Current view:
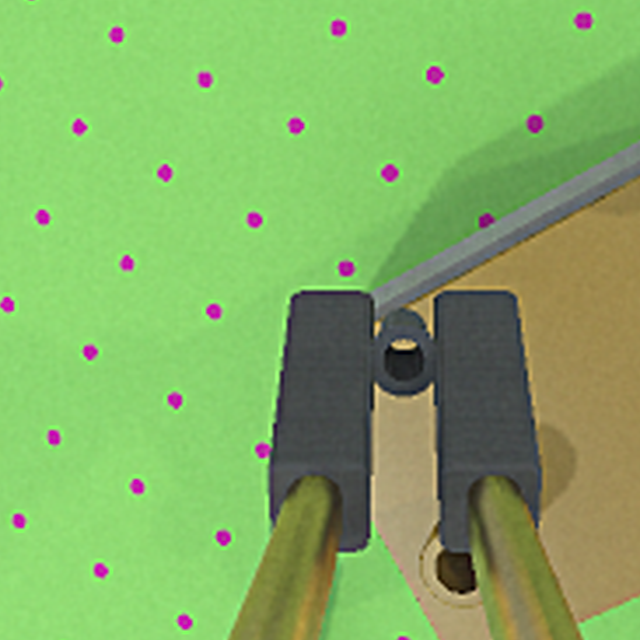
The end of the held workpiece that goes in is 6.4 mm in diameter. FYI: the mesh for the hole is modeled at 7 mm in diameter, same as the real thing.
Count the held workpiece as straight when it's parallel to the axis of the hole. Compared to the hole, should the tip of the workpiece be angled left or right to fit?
Right.
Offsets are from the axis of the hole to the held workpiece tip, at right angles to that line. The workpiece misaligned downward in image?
No
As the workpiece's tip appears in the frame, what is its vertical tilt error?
Tip tilted down
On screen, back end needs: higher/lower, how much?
Lower, 5.0°
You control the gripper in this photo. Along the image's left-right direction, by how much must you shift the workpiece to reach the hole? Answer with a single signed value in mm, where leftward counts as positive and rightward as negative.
-7.0 mm
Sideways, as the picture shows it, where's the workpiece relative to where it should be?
Too far left
